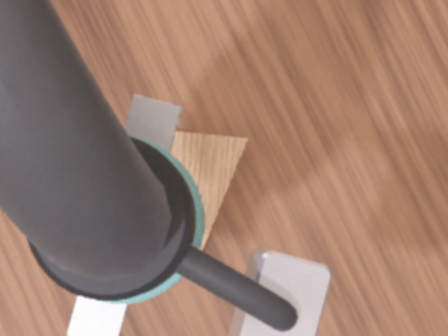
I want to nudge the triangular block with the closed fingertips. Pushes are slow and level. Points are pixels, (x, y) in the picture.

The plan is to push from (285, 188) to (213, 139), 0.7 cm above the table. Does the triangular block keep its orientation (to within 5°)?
No.
